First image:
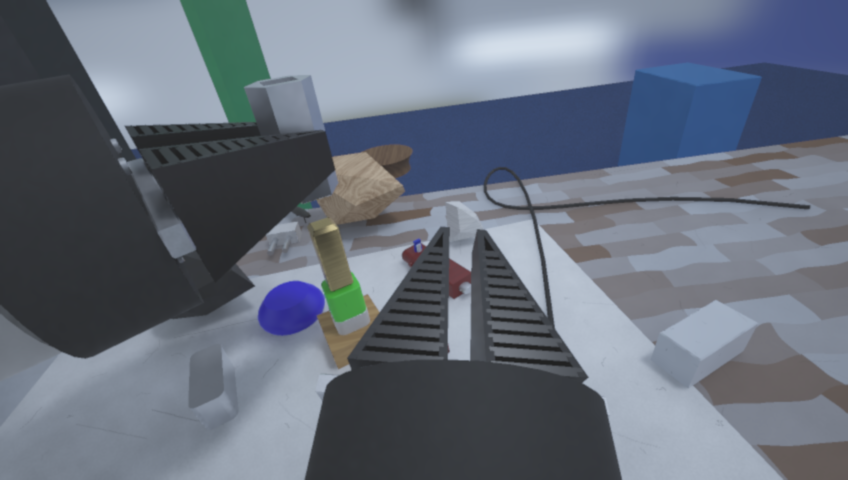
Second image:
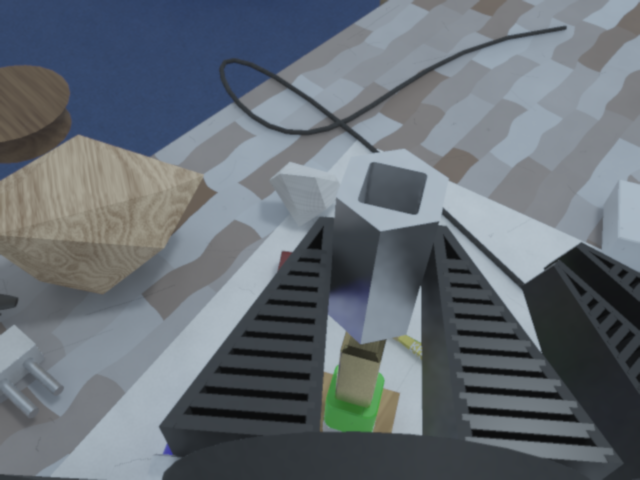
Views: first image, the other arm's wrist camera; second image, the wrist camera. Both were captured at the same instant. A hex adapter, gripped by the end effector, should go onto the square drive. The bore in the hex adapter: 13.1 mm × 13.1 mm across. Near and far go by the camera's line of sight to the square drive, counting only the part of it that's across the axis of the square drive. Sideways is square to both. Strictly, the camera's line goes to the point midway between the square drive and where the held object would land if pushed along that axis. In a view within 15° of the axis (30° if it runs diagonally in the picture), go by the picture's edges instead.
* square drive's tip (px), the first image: (321, 223)
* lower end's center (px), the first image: (311, 191)
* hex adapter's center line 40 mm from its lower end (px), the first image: (284, 100)
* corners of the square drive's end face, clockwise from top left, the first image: (308, 222), (328, 216), (334, 224), (313, 231)
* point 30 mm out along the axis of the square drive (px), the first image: (303, 165)
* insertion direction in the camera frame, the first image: [0.11, 0.83, 0.54]
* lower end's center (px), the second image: (371, 305)
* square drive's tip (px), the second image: (365, 336)
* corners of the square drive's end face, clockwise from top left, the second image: (352, 317), (386, 326), (378, 356), (344, 346)
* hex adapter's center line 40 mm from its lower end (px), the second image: (389, 209)
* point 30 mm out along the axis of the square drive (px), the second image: (375, 280)
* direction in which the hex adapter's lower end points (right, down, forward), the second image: [-0.03, 0.63, 0.78]
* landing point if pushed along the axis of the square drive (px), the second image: (365, 336)
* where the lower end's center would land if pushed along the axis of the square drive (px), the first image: (321, 223)
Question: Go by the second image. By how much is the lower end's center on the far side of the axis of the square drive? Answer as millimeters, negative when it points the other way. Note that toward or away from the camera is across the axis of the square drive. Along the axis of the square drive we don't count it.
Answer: 0
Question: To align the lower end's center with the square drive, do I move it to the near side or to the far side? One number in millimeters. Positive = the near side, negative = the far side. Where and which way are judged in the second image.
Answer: 0
